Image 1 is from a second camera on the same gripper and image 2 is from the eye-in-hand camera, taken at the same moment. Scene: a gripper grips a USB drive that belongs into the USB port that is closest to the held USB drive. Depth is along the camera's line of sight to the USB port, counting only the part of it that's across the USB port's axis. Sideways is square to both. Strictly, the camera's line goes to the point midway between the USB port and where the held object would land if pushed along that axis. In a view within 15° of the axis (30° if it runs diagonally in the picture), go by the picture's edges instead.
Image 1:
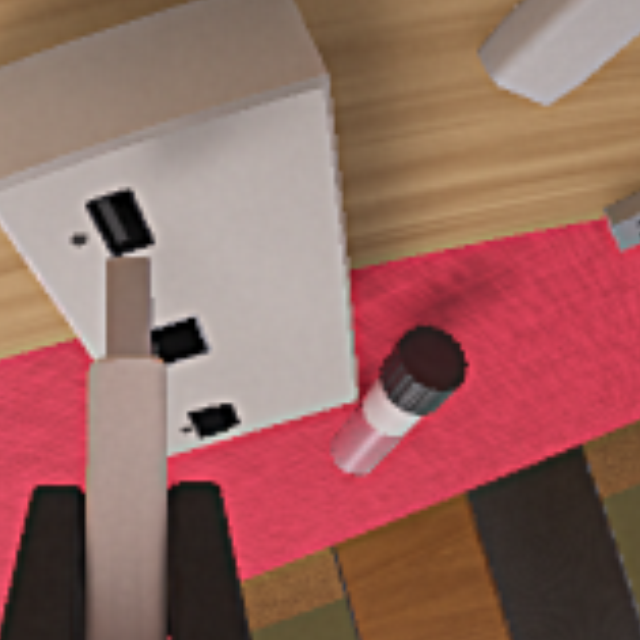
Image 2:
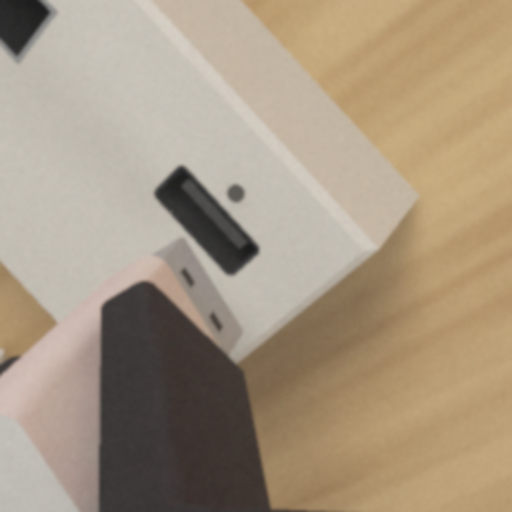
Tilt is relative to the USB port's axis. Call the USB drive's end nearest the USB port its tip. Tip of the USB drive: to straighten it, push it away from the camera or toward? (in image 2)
Toward
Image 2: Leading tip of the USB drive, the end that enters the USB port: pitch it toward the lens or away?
Toward the lens
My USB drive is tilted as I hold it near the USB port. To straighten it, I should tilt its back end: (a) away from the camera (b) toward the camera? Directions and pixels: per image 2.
a
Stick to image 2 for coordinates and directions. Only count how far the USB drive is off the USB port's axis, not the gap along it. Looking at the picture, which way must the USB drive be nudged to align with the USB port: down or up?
Up
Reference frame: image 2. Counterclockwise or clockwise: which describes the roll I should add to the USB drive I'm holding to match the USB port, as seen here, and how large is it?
Counterclockwise, 12°.
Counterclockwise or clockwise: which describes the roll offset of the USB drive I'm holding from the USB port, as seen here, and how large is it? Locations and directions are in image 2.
Clockwise, 12°.
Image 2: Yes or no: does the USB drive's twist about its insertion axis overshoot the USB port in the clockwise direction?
Yes
